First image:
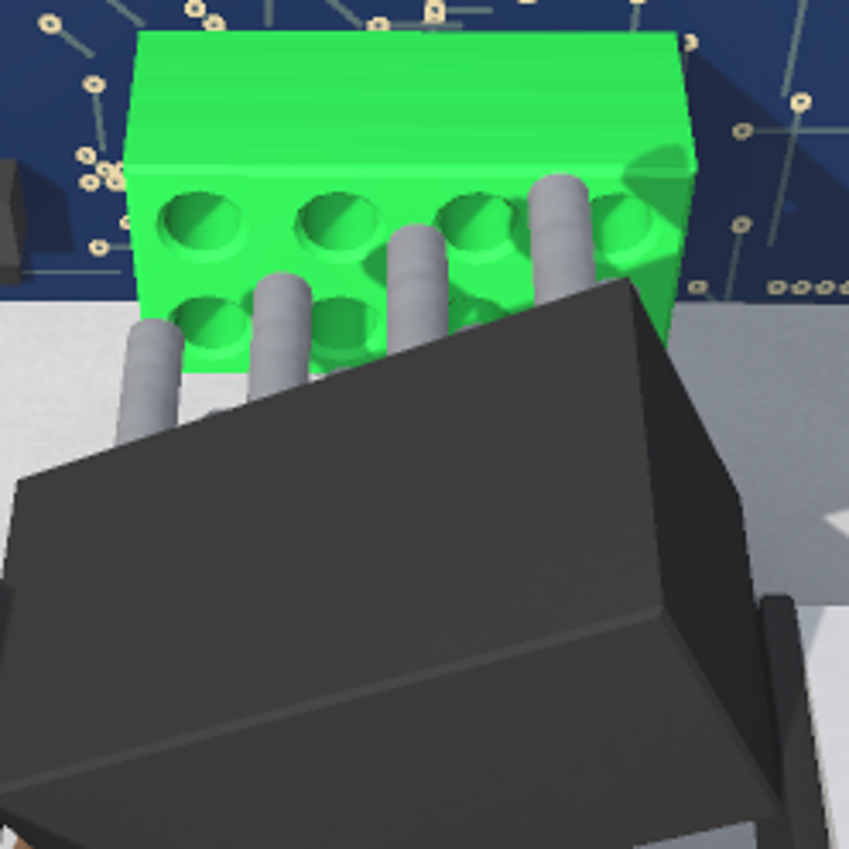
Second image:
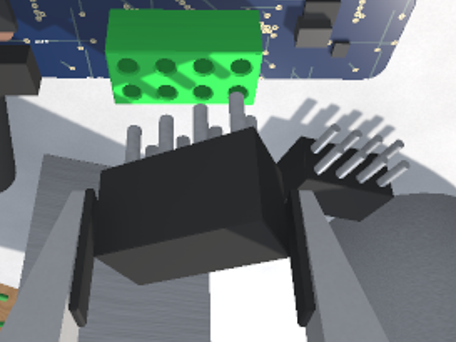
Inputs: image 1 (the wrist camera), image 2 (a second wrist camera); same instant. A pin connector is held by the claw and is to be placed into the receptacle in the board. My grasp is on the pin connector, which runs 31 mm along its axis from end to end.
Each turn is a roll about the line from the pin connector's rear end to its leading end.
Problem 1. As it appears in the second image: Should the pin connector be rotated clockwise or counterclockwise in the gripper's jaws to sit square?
Clockwise
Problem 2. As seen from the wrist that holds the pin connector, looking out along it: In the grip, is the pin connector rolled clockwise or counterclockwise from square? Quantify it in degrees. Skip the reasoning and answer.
Counterclockwise, 25 degrees
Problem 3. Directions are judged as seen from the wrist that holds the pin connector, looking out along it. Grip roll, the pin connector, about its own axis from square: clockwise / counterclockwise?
Counterclockwise
